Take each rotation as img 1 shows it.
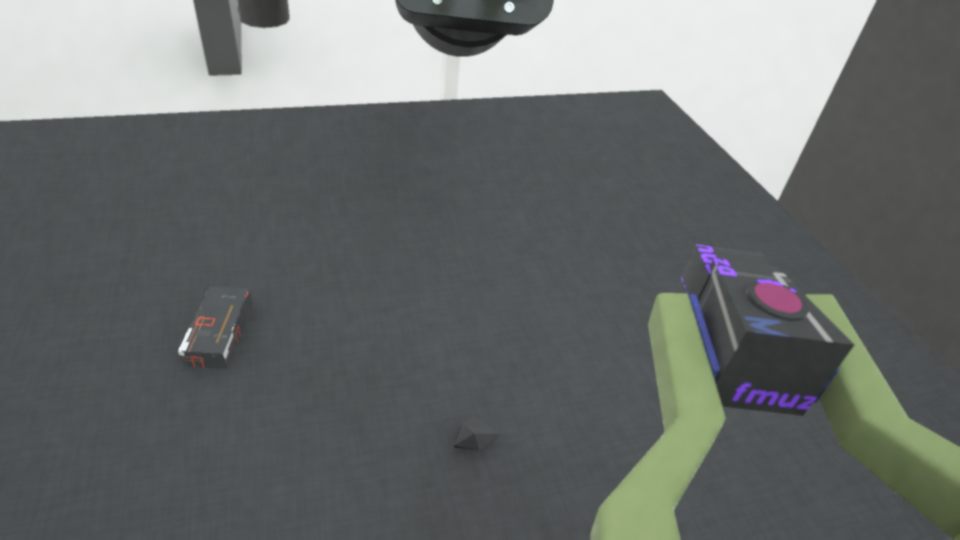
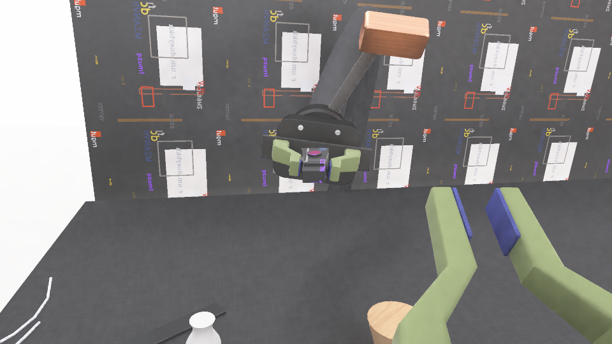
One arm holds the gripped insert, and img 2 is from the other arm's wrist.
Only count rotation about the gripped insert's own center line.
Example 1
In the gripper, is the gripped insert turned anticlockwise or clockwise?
clockwise

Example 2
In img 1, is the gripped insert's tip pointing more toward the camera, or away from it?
away
